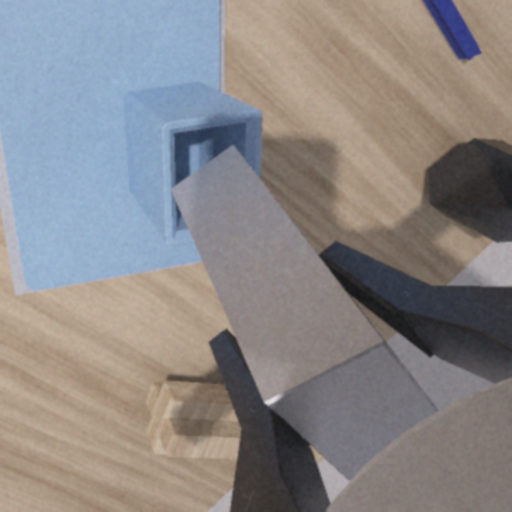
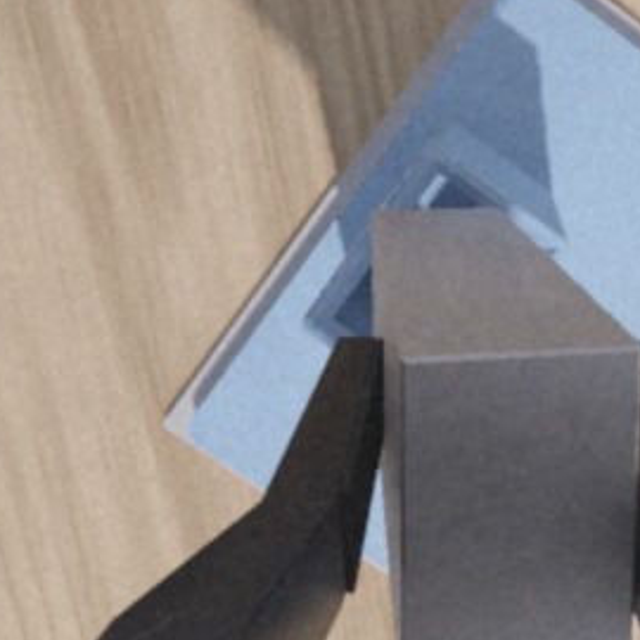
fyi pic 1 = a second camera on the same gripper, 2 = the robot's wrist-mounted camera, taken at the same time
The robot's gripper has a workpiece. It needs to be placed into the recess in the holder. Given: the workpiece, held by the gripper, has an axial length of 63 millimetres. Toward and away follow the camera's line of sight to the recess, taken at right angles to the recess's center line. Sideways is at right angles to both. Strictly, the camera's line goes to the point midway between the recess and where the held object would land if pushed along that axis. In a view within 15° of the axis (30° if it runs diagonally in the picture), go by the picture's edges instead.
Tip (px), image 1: (230, 201)
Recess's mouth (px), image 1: (213, 181)
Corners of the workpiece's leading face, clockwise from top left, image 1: (170, 188), (232, 144), (288, 215), (229, 252)
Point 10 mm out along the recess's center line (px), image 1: (229, 194)
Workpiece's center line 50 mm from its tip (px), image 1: (324, 353)
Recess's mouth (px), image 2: (434, 286)
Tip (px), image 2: (436, 301)
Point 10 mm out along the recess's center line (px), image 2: (430, 306)
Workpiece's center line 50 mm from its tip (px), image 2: (493, 454)
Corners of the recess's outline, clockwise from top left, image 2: (437, 175), (541, 250), (431, 393), (329, 322)
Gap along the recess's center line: 11.2 mm
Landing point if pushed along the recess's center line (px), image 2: (440, 280)
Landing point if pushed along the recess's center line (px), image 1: (212, 186)
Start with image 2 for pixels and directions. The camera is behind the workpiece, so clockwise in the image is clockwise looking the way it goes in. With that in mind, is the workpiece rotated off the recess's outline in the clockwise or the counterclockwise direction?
It's rotated off in the counterclockwise direction.
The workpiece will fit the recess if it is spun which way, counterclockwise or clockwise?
clockwise
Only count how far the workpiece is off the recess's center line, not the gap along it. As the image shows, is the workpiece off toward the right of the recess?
Yes
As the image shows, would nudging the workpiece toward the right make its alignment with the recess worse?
Yes
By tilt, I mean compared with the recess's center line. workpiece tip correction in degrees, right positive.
9
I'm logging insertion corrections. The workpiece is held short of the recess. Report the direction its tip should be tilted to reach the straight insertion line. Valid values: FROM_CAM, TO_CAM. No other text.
TO_CAM
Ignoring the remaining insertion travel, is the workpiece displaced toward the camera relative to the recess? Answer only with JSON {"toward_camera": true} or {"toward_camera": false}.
{"toward_camera": true}
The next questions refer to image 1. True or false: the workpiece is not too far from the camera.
False
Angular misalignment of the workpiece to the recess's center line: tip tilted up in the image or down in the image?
Up
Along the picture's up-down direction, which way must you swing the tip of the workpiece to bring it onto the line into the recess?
Downward
